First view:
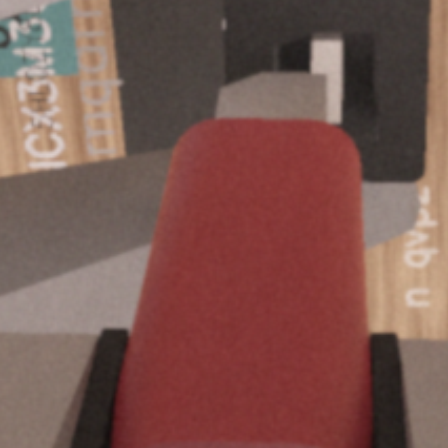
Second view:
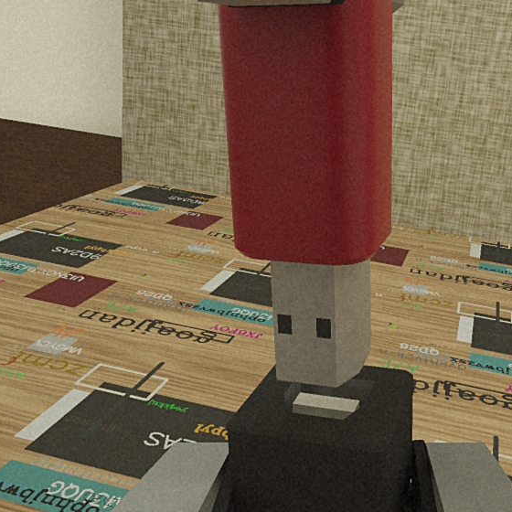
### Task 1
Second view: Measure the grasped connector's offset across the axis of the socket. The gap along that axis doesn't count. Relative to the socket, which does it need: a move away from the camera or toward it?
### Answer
away
